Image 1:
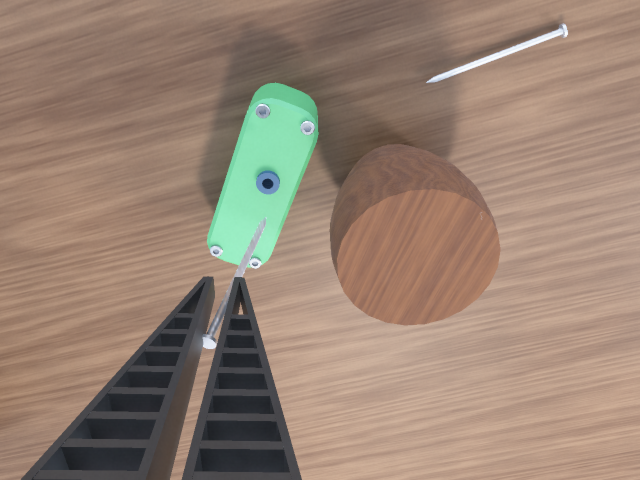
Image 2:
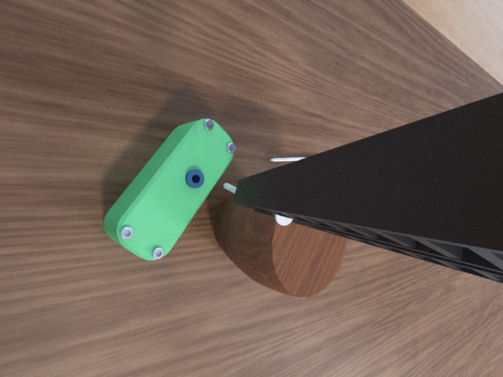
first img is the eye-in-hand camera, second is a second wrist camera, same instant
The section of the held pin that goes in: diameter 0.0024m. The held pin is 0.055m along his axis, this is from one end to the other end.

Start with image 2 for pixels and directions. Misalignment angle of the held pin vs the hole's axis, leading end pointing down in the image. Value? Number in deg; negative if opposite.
-7
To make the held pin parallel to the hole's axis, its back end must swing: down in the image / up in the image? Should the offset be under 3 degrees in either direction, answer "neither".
Up
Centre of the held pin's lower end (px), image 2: (223, 184)
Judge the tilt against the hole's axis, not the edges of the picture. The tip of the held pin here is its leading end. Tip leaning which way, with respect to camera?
Away from the camera.
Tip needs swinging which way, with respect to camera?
Toward the camera.
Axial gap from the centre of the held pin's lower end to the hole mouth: 24.3 mm
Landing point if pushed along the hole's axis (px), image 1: (270, 188)
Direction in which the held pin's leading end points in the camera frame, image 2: [-0.38, -0.16, 0.91]
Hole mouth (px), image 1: (267, 183)
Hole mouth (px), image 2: (196, 178)
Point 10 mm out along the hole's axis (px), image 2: (206, 179)
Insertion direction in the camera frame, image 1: [-0.02, -0.52, 0.86]
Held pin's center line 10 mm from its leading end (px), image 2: (231, 188)
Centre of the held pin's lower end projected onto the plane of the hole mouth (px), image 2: (196, 183)
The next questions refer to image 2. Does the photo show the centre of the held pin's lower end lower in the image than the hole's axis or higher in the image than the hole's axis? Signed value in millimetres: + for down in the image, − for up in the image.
2.0
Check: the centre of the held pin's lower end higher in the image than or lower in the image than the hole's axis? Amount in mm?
Lower, 2.0 mm
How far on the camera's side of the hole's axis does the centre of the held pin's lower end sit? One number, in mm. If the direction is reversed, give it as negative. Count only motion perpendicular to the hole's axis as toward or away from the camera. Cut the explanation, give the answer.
-0.6
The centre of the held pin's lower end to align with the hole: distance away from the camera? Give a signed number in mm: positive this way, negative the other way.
-0.6
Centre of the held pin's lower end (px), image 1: (265, 217)
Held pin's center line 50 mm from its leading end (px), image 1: (213, 328)
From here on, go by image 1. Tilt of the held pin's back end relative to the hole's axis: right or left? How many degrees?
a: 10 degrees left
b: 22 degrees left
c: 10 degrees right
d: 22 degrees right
a
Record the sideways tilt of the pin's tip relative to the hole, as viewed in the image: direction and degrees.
Right, 10°
